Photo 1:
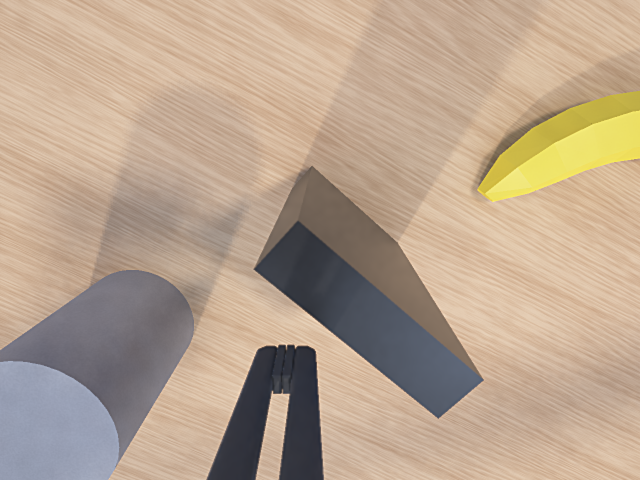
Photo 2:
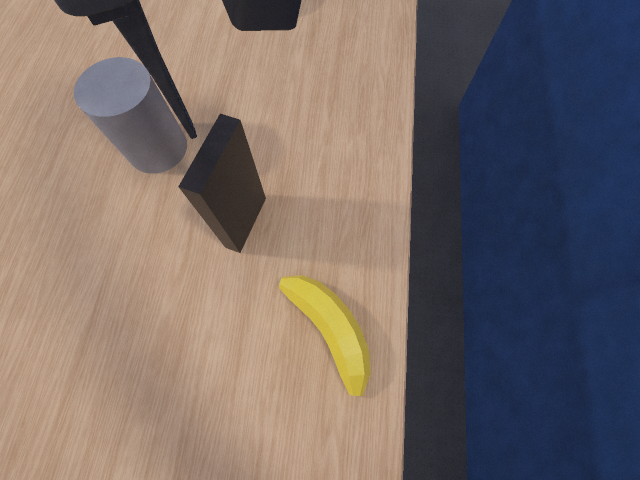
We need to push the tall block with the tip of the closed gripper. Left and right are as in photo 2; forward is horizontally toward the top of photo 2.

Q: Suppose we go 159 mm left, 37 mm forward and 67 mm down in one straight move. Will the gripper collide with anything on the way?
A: No.
